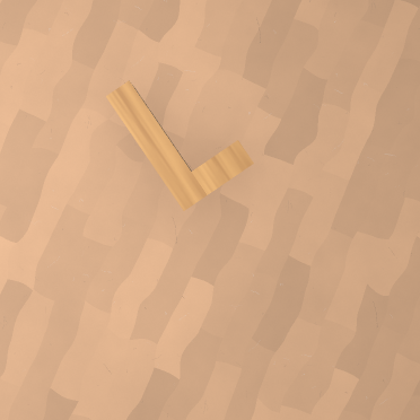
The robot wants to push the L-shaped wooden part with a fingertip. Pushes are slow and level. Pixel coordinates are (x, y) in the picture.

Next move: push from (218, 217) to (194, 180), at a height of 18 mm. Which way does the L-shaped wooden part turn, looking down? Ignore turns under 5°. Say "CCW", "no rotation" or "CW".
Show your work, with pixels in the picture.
In the picture, it goes mostly up.
The center of mass is at (177, 153).
The push's line passes through the center of mass.
Pushing up, through the center of mass, slides it with almost no turn.
Answer: no rotation
